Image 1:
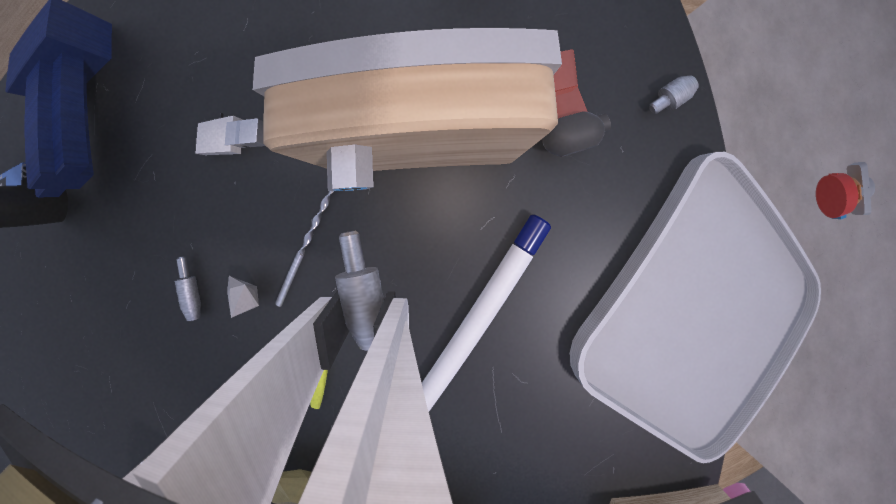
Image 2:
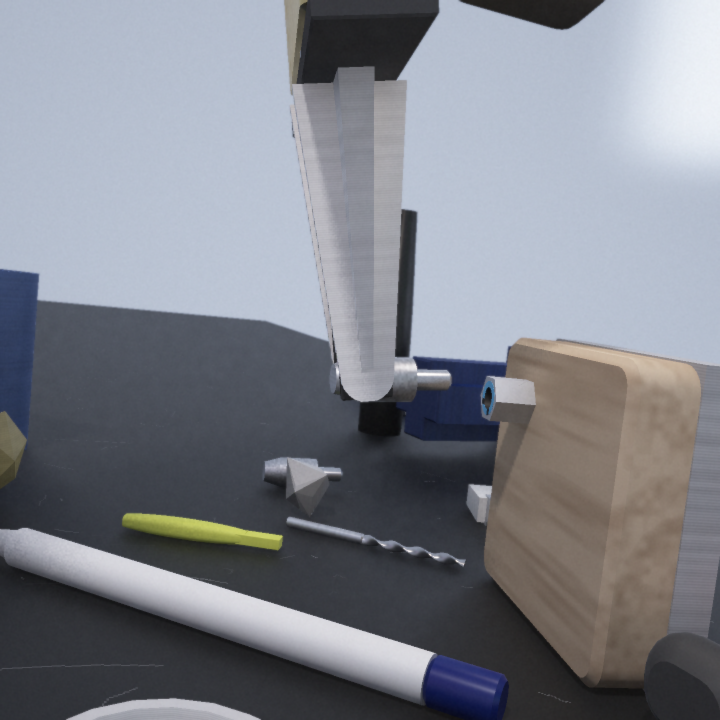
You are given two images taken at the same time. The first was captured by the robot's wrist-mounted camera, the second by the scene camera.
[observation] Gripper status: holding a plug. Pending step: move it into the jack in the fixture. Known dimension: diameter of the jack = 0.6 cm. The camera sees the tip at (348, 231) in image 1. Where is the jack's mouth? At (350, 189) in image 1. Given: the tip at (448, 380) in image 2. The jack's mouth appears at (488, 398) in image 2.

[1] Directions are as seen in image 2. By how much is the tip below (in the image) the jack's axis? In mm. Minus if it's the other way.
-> -3.8

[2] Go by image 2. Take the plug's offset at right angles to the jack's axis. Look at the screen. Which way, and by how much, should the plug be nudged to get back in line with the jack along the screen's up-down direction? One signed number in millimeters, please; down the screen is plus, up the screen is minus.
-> +3.8 mm

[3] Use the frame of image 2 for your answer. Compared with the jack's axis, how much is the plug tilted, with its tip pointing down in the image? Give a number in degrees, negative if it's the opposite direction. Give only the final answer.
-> -4

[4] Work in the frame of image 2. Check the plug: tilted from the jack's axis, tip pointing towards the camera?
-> No

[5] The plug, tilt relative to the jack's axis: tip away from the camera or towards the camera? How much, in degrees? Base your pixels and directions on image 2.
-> Away, 6 degrees

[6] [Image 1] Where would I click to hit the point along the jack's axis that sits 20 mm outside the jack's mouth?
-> (354, 262)

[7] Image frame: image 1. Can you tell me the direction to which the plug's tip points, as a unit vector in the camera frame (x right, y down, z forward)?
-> [-0.16, -0.97, -0.17]

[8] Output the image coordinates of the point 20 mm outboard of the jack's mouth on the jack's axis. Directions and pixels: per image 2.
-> (416, 391)

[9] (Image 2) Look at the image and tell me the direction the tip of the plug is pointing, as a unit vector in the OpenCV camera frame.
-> [0.96, 0.02, 0.27]

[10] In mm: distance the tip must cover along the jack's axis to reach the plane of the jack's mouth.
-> 11.5 mm

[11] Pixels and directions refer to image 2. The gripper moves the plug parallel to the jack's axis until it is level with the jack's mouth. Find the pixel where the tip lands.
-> (489, 384)

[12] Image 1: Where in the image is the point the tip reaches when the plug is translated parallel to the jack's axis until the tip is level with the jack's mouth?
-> (345, 188)
